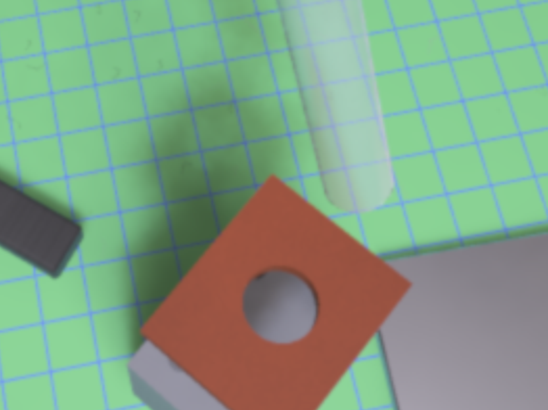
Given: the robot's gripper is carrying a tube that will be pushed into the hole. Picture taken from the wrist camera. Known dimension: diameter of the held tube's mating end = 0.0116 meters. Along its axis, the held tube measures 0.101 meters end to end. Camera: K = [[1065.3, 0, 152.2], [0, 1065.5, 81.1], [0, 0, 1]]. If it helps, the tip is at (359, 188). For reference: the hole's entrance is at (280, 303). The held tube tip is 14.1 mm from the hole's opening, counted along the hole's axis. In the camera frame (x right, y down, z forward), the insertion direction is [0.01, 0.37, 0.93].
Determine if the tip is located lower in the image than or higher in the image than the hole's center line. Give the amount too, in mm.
16.7 mm higher
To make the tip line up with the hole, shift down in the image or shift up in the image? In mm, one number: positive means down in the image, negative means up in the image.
16.7
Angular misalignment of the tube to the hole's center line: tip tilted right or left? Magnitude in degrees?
15 degrees right
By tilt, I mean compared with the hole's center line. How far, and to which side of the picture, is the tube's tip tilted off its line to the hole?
15° to the right
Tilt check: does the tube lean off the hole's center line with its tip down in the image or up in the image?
down
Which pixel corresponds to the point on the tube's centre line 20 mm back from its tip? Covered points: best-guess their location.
(341, 104)
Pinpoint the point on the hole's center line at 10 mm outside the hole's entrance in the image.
(287, 292)
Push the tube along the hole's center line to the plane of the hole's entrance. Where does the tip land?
(345, 210)
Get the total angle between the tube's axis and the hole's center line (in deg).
29
